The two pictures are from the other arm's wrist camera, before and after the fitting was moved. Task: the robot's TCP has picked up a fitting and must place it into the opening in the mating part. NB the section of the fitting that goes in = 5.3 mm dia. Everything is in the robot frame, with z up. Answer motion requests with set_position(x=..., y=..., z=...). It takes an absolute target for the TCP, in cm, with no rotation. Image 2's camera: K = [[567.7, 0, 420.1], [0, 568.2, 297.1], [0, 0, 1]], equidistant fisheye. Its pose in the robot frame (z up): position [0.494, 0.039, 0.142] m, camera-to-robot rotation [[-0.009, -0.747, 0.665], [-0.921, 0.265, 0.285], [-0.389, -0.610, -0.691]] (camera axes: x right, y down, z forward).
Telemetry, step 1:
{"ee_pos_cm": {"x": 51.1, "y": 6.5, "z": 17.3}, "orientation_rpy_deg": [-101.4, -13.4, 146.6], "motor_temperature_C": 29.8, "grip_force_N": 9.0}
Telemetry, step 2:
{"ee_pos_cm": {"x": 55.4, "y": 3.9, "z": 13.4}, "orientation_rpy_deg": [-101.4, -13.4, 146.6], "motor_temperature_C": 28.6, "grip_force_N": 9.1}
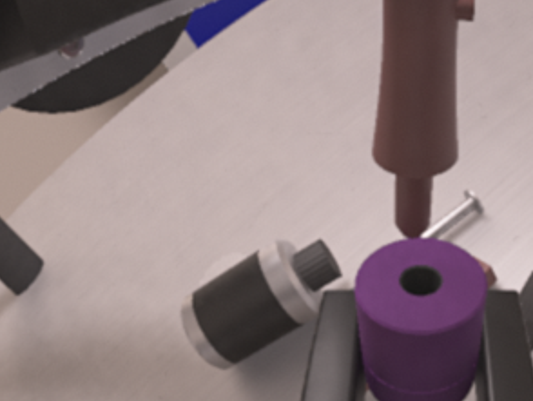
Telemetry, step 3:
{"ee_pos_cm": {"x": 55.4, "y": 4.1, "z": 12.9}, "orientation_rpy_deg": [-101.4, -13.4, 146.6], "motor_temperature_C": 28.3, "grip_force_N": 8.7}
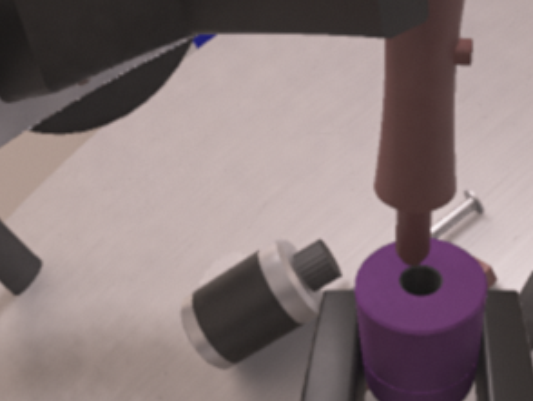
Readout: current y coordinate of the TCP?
4.1

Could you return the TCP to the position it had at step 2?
set_position(x=55.4, y=3.9, z=13.4)
